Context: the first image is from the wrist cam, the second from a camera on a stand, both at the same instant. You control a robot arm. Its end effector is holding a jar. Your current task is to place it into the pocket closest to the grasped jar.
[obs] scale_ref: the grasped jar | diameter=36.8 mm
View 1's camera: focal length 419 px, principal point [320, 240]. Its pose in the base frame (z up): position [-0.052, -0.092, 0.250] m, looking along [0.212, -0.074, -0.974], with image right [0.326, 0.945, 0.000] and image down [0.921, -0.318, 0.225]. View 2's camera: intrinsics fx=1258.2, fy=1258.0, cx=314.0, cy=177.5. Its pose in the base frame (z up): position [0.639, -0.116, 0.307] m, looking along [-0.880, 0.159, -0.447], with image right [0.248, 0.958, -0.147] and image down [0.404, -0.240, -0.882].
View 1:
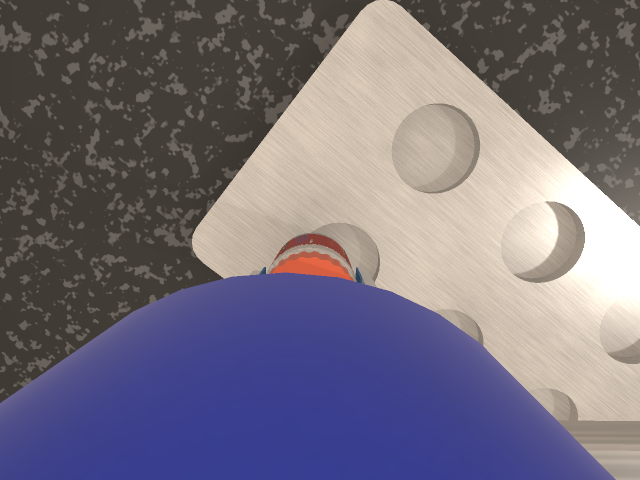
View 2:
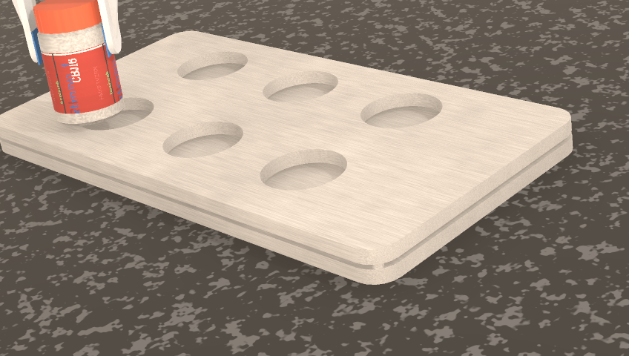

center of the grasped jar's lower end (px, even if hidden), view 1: [312, 269]
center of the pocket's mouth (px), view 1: [338, 263]
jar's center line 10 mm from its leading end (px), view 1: [311, 273]
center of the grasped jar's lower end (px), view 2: [91, 115]
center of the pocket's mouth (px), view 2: [116, 113]
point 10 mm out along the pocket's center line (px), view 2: [112, 96]
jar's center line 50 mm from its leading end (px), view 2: [71, 24]
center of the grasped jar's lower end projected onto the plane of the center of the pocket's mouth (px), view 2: [92, 117]
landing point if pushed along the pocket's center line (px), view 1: [312, 268]
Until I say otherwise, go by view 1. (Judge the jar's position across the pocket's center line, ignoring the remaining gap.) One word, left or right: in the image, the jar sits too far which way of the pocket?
left
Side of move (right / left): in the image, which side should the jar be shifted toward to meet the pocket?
Right
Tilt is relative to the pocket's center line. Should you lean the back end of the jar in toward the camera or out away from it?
away
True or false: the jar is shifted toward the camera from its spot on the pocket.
False
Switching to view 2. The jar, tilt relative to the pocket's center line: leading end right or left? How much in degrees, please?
left, 2 deg
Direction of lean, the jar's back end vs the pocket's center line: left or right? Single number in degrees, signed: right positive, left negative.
+2
